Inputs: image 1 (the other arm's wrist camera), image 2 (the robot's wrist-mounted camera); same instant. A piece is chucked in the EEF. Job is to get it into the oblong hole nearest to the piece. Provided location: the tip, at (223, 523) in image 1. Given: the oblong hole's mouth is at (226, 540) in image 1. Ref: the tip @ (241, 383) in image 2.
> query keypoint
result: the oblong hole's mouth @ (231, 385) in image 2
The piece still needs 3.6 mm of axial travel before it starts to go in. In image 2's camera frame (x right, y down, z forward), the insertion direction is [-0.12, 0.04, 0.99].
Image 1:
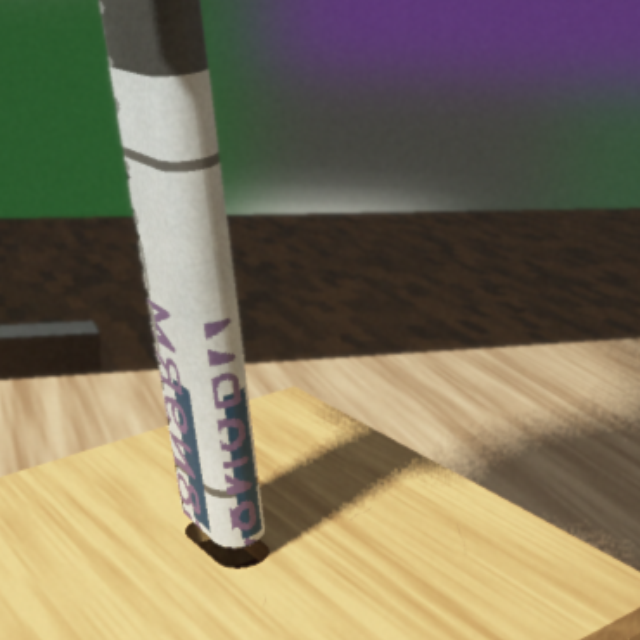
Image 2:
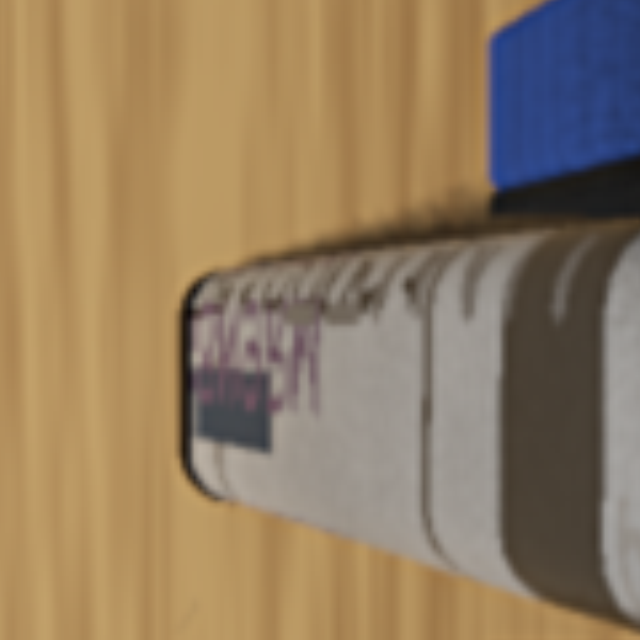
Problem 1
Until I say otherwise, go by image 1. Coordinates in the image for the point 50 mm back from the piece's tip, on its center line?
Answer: (184, 254)
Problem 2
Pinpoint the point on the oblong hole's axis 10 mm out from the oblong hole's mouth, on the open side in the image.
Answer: (220, 491)
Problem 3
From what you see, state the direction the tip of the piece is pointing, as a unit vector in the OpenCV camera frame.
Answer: [0.07, 0.89, 0.46]
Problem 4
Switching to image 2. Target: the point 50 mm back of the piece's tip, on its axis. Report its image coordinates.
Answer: (419, 401)
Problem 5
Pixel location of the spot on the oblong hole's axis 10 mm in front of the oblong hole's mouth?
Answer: (263, 383)
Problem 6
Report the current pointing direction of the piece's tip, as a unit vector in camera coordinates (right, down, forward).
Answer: [-0.08, 0.00, 1.00]
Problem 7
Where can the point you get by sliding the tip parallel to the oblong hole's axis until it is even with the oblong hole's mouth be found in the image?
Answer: (230, 384)
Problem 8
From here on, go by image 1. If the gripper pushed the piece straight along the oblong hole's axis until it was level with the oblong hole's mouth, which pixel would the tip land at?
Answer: (225, 540)
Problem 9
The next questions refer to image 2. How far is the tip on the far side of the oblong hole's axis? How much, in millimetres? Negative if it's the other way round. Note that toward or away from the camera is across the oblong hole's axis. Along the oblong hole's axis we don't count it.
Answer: -0.1
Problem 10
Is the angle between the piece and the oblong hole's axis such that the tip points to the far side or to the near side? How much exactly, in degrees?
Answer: far side, 2°
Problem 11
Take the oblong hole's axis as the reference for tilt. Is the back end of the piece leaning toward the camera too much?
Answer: Yes
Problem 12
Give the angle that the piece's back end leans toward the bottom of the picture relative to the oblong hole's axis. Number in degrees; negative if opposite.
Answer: 2
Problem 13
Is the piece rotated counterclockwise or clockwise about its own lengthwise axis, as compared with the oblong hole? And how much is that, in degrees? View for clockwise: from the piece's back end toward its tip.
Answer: clockwise, 1°
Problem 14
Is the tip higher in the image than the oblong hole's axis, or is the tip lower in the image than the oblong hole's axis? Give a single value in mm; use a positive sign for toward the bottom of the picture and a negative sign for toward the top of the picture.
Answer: -0.1
